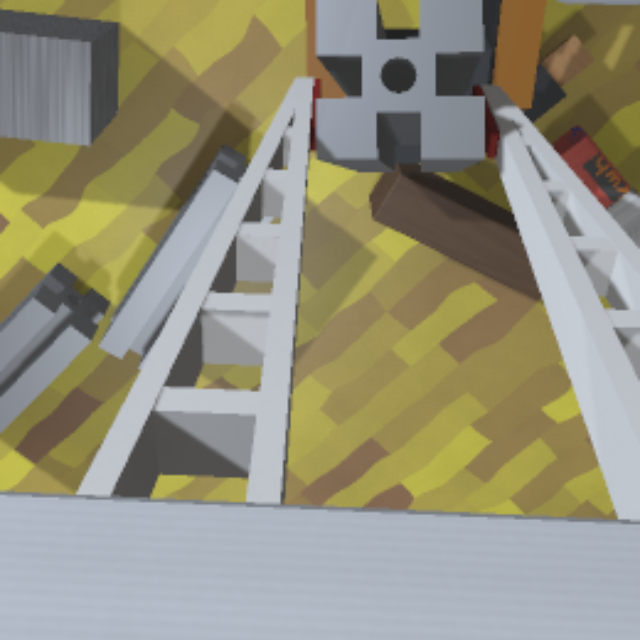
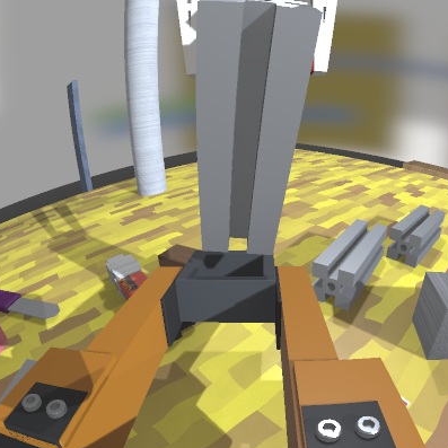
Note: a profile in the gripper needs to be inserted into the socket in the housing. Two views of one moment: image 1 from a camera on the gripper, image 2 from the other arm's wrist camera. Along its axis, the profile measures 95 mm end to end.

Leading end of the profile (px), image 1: [407, 123]
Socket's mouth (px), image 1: [415, 105]
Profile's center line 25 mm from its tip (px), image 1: [406, 115]
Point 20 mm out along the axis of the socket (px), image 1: [421, 134]
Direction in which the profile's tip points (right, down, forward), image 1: [0.14, 0.08, 0.99]
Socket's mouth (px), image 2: [231, 264]
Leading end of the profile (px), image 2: [239, 227]
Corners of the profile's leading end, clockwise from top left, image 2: [210, 203], [271, 207], [272, 255], [202, 250]
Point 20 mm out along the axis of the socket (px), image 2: [230, 224]
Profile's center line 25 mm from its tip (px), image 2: [242, 184]
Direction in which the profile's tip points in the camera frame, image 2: [-0.11, 0.58, 0.81]
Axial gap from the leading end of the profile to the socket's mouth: 19.2 mm
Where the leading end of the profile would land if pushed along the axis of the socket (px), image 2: [240, 266]
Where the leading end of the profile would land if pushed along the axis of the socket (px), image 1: [403, 96]

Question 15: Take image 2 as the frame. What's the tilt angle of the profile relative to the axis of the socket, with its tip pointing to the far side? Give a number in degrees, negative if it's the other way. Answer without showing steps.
+33

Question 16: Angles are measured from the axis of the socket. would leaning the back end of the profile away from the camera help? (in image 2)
yes

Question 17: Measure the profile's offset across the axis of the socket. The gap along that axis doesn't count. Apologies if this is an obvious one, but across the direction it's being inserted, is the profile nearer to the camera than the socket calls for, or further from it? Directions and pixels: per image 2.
nearer

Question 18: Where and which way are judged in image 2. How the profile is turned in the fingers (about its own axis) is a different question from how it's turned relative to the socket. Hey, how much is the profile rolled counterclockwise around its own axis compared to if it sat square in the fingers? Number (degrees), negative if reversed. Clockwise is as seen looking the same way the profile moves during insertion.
+2

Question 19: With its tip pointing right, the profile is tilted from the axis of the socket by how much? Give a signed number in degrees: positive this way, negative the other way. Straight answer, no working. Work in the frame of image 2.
-3

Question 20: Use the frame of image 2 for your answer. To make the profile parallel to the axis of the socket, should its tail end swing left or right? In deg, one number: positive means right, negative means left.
-3

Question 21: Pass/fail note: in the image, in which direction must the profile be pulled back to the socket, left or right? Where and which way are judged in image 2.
Left

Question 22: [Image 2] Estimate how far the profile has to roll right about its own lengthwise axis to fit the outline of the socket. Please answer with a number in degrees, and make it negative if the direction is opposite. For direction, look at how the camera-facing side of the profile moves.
-2
